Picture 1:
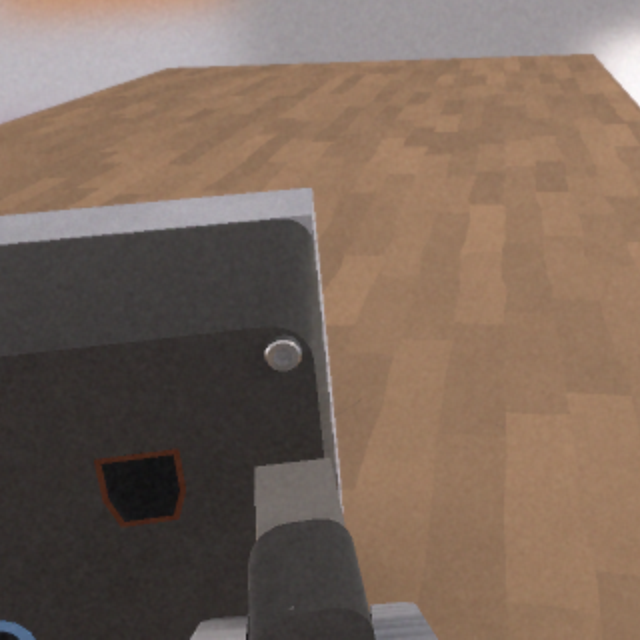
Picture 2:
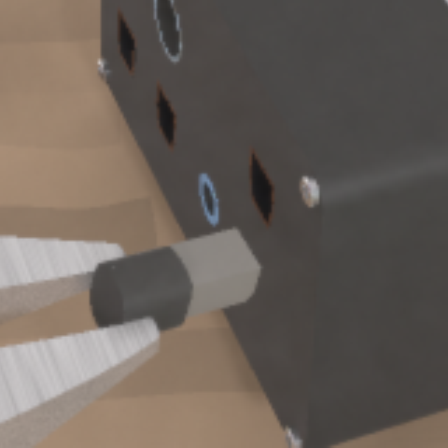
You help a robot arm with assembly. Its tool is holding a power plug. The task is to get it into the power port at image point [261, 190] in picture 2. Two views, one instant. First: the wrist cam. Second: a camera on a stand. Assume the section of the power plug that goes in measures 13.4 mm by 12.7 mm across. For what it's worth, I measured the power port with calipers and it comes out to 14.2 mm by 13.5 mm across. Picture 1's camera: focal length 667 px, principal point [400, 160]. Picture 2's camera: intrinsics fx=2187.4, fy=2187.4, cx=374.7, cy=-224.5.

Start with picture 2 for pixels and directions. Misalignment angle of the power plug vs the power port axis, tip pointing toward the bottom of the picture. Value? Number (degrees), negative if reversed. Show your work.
Tip at [243, 267]
30 mm back along its center line: [126, 298]
If it were straight, that would be at [119, 301]
The difference has a component of 1.7 px toward the top of the picture
At about 4.54 px/mm, that's 1.7 / 4.54 = 0.4 mm
Its rear end leans asin(0.4 / 30) = 1° that way, so its tip points toward the bottom of the picture
So: 1
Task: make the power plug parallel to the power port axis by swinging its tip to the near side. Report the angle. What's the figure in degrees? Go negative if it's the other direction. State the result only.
10
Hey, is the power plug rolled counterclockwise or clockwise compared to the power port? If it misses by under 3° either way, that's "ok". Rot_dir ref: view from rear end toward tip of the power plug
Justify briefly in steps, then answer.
Across its tip, its midline runs from [231, 247] to [256, 287]
Matched to the power port, that would run from [230, 249] to [256, 285]
So it's rolled about 5° clockwise
So: clockwise
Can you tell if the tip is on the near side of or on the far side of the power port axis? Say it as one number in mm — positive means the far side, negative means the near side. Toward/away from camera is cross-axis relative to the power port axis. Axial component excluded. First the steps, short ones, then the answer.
Picture 2: tip at [243, 267], power port at [261, 190]
Picture 1: tip at [293, 497], power port at [143, 489]
Let g be the gap along the axis, d the offset away from picture 2's camera, and s the offset downward in picture 2
s ≈ 16.5 mm
In picture 2 it looks 8.2 mm out along the axis: 0.96 g + 0.29 d = 8.2
In picture 1 it looks -3.0 mm out along the axis: 0.68 g + 0.69 d + 0.24 s = -3.0
Solving: g = 16.5 mm, d = -26.3 mm
So: -26.3
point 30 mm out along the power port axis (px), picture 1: [95, 636]
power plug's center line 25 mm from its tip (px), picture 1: [306, 611]
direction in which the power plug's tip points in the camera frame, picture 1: [-0.23, -0.13, 0.97]
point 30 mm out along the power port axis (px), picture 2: [145, 220]
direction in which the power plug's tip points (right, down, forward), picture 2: [0.84, -0.11, 0.53]
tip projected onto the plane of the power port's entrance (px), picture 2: [310, 249]
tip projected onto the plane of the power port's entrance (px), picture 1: [295, 432]
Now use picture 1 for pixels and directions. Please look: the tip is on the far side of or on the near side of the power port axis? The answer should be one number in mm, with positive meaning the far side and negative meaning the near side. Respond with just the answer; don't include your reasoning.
-16.6
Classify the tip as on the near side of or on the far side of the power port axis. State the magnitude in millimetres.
near side, 16.6 mm
